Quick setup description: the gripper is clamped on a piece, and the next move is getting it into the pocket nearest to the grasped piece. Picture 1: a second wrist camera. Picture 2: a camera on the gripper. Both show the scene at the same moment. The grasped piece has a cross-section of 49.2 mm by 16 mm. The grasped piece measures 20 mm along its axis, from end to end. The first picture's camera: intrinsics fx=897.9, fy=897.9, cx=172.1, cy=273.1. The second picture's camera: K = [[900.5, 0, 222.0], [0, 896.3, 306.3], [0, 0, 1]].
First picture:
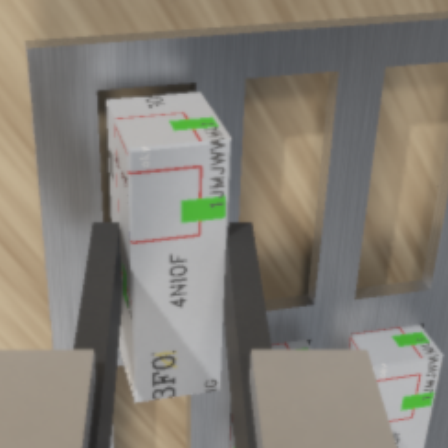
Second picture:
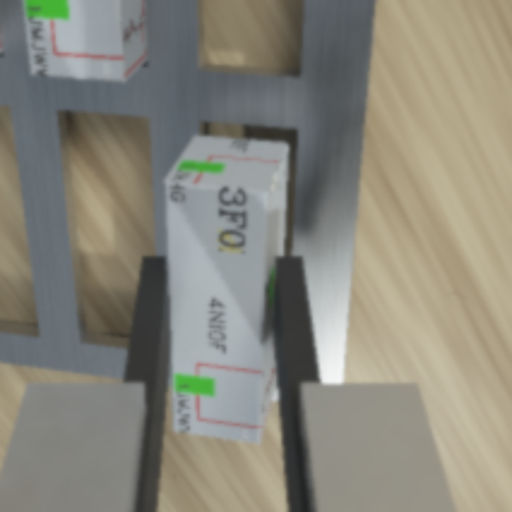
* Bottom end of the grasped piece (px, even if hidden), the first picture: (154,223)
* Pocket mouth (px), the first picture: (148,216)
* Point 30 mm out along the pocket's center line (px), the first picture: (186,306)
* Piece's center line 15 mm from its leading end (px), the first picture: (172,266)
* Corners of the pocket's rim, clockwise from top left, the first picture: (96,90), (196,82), (192,321), (108,332)
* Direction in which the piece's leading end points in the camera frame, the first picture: [-0.22, -0.53, 0.82]
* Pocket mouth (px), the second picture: (246,254)
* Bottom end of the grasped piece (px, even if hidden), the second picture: (240,265)
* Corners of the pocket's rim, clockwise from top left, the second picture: (199,120), (298,128), (286,369), (202,358)
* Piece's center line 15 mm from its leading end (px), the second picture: (222,307)
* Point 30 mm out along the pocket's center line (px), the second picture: (208,342)
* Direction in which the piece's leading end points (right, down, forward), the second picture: [0.22, -0.52, 0.83]
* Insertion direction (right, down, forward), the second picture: [0.22, -0.52, 0.83]
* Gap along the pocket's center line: 3.6 mm
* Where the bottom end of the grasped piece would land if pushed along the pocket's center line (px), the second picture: (243,256)
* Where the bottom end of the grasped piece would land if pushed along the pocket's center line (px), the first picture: (151,213)

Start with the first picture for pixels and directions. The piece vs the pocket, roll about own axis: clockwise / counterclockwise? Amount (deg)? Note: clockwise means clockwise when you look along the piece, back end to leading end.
0°

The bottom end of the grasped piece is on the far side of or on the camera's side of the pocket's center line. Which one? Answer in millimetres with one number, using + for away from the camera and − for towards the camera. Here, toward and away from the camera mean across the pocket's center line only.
-0.3
